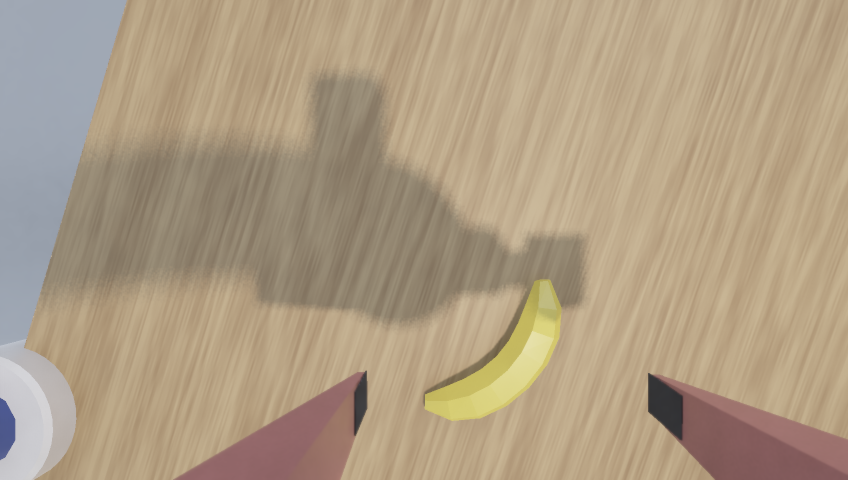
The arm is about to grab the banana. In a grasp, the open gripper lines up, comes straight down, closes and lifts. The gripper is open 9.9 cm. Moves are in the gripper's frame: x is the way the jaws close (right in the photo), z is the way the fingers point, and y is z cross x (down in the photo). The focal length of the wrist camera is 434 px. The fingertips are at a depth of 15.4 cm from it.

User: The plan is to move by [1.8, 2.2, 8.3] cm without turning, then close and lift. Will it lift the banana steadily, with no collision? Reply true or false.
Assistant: false
